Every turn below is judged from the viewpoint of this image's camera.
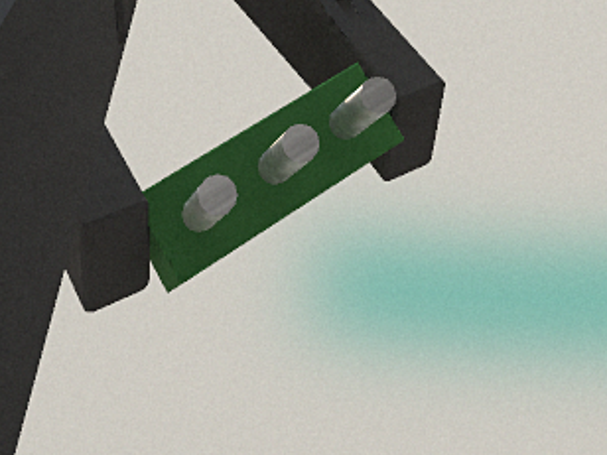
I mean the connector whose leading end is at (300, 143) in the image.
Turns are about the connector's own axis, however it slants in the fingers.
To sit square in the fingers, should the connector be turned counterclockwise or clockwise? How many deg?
Clockwise, 9°
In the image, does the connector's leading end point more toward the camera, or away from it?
Toward
